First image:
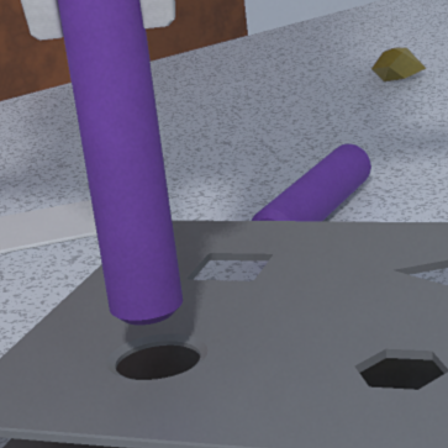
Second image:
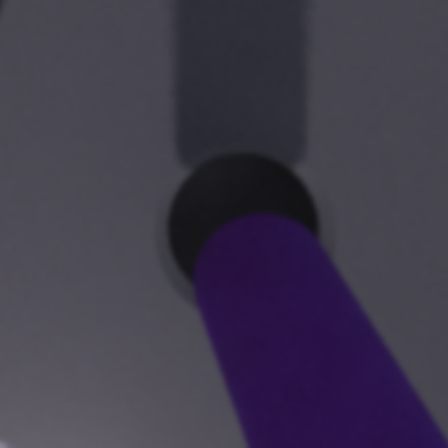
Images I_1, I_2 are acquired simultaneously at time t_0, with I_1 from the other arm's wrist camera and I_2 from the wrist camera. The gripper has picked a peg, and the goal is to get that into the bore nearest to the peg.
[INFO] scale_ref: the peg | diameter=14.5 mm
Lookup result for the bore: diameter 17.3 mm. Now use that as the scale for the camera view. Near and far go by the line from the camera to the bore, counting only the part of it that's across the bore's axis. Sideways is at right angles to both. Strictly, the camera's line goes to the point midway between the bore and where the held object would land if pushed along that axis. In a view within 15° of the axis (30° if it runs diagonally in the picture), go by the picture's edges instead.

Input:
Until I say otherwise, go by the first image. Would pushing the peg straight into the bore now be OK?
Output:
Yes. It's lined up and straight, so guide it straight in.
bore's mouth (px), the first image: [157, 355]
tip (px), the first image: [147, 313]
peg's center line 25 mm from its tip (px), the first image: [129, 192]
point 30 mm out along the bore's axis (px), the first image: [135, 214]
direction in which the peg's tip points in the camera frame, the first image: [0.11, 0.92, 0.38]
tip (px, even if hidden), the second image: [259, 276]
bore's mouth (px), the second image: [245, 232]
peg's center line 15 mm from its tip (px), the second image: [295, 349]
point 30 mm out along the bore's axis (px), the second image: [317, 374]
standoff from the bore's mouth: 10 mm
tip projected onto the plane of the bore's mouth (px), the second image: [240, 237]
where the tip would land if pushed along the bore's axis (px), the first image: [154, 357]
